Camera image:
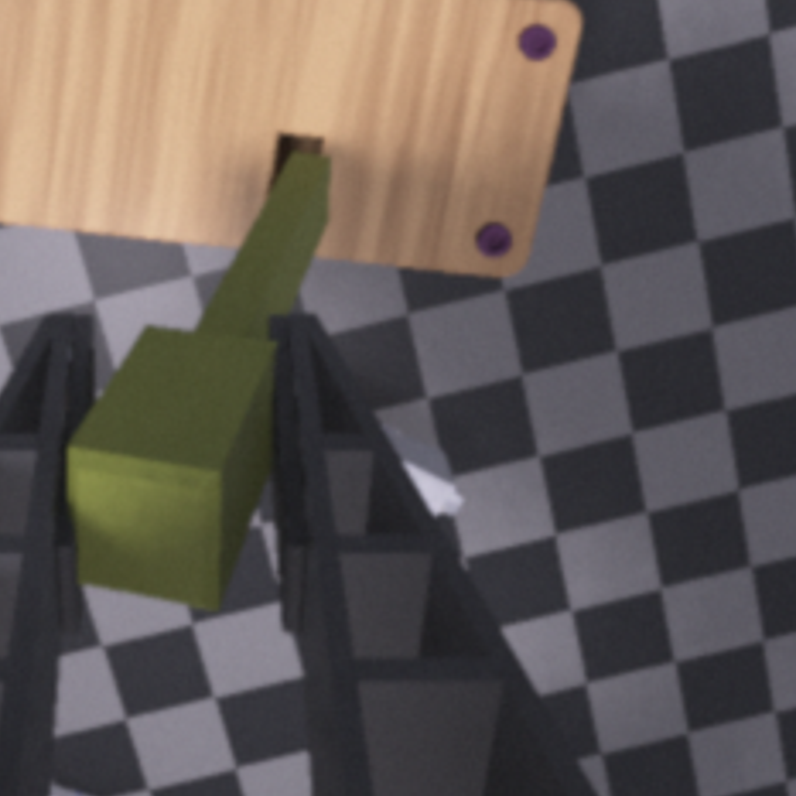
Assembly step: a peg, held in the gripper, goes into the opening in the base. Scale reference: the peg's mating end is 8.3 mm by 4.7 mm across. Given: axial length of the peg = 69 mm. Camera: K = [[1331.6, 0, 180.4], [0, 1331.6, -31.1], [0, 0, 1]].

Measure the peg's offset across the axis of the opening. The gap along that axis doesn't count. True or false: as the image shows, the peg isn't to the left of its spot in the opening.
True

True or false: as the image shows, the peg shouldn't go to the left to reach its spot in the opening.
False

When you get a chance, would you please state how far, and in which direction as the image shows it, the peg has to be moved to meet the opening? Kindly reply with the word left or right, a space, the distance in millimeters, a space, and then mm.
left 1 mm

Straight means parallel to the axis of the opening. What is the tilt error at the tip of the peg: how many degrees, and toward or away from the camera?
7° away from the camera

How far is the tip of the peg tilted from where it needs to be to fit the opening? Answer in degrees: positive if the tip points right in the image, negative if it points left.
+17°

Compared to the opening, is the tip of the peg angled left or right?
Right.

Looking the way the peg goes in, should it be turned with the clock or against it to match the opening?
With it
